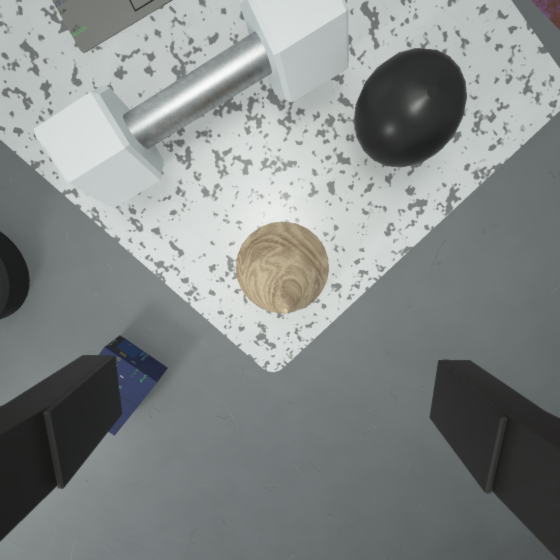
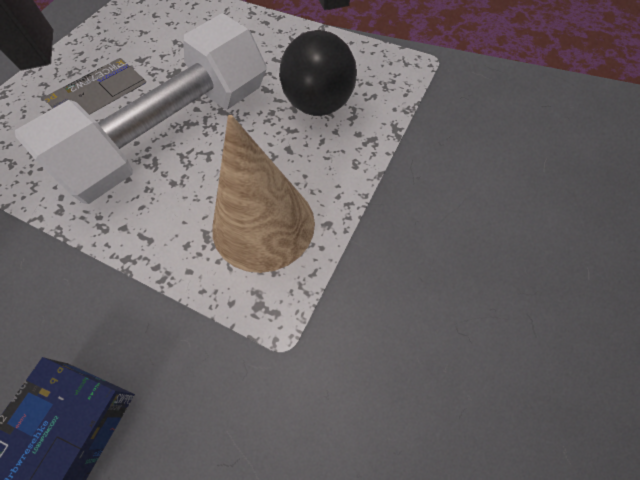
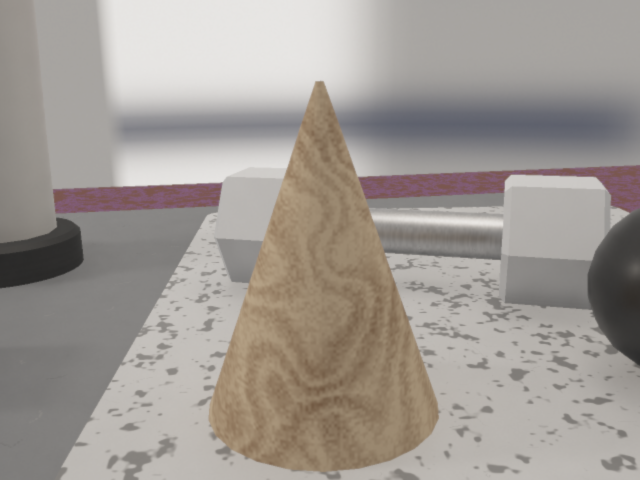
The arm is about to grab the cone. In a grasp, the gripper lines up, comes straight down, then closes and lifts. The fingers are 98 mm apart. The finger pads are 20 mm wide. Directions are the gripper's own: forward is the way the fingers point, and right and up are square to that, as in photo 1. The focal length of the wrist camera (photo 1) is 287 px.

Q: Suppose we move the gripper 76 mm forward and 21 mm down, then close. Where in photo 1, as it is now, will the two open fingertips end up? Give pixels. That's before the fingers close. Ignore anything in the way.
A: [193, 343] and [361, 345]

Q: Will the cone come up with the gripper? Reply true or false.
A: false

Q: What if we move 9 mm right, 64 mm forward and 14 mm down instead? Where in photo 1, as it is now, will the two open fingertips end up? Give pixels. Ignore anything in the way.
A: [202, 339] and [383, 342]

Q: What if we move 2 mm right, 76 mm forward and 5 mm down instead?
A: [195, 316] and [365, 318]
